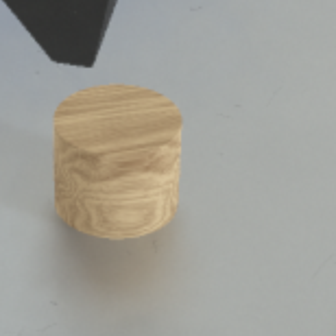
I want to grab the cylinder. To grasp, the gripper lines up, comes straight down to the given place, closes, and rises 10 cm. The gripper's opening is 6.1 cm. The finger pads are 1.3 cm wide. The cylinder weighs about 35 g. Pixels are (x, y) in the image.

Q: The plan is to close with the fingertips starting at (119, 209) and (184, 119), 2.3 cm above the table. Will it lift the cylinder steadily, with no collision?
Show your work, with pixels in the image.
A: Way in: clear.
The fingers overlap it by 1.3 cm from their tips.
Width at the pads: 4.3 cm
Once gripped, the pads press on it about 10° from head-on.
Weight: about 35 g
Center of mass: (116, 160), 1.5 cm horizontally from the middle of where it's gripped
The pads can hold that.
Answer: Yes
